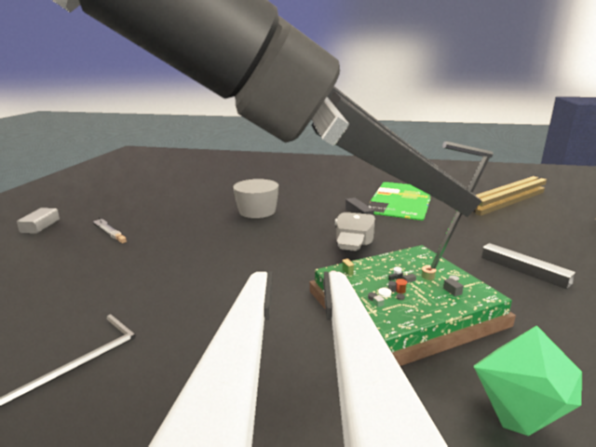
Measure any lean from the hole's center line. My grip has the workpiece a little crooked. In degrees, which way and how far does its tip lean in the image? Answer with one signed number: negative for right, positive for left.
16°
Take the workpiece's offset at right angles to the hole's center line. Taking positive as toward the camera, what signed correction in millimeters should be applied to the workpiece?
-2.5 mm
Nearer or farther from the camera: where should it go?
farther
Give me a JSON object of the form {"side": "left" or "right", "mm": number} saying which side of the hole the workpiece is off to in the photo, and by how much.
{"side": "right", "mm": 2.1}
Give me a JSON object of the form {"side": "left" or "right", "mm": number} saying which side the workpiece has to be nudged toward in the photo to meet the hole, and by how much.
{"side": "left", "mm": 2.1}
